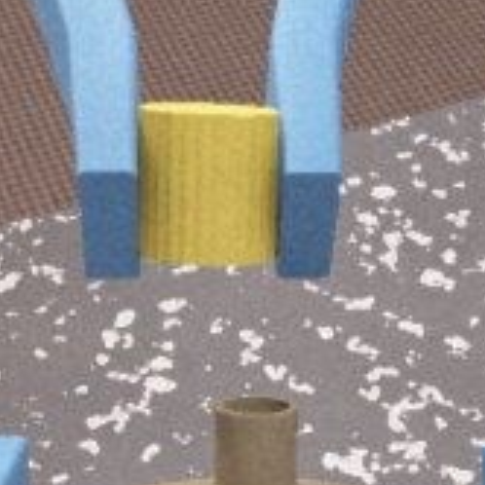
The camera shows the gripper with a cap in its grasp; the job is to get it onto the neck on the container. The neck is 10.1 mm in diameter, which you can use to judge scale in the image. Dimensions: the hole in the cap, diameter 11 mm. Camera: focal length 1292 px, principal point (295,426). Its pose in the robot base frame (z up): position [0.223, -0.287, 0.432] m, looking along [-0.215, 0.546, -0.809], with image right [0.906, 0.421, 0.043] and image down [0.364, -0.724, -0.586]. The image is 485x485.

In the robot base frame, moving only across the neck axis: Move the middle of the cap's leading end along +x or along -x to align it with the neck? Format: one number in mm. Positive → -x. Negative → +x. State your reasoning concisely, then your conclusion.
Move right ≈ 6.1 mm, along [0.90, 0.44, 0.00]
Move farther from the camera ≈ 0.4 mm, along [-0.34, 0.70, -0.63]
x: 6.1 × 0.9 + 0.4 × -0.34 = 5.4 mm
Final answer: -5.4
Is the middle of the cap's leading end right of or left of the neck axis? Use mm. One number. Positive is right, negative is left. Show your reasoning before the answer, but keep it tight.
Leading end at (206,253), neck at (256,405)
Gap along the axis ≈ 18.4 mm
Pushed straight on, it lands at (206,405)
Its miss has a component of 50.2 px left
Scale that way ≈ 8.24 px/mm
Offset = 50.2 / 8.24 = 6.1 mm
Final answer: -6.1
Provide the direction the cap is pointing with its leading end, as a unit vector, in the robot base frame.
[0.24, -0.55, -0.80]
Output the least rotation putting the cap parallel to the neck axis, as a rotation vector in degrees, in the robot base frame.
[-2, -2, 1]
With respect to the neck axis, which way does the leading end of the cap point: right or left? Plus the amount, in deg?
1° left
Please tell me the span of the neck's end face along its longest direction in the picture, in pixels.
83
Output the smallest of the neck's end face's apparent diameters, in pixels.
20
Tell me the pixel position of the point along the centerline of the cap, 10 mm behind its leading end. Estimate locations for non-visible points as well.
(208,167)
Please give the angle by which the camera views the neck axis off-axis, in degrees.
76
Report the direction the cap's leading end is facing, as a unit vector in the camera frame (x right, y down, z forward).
[-0.05, 0.95, 0.30]
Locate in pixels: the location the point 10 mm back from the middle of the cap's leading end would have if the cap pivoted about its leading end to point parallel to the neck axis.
(206,167)
